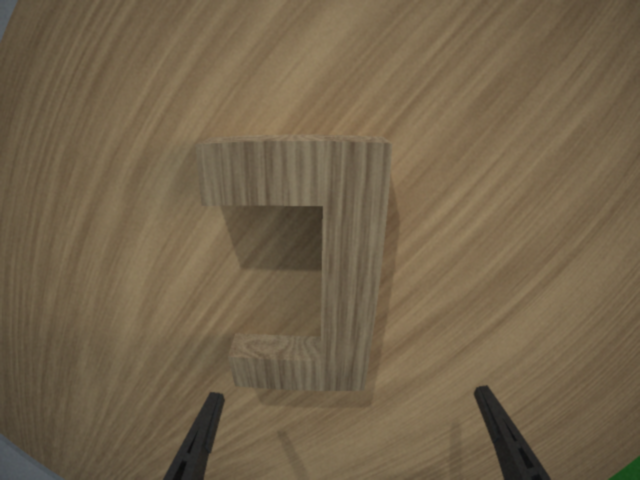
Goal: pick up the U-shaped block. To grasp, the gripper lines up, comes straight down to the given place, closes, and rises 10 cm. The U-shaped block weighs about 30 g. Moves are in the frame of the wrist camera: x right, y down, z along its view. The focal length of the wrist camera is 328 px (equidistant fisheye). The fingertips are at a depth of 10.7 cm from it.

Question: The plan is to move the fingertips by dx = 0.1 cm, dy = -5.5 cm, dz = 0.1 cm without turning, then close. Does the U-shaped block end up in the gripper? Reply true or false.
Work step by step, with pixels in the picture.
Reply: Open fingertips: (219, 247) and (485, 245)
Their height above the table: 0.9 cm
Way in: clear.
The fingers overlap it by 0.6 cm from their tips.
Width at the pads: 1.8 cm
Once gripped, the pads press on it head-on.
Weight: about 30 g
Center of mass: (315, 283), 2.0 cm horizontally from the middle of where it's gripped
The pads can hold that.
Answer: true
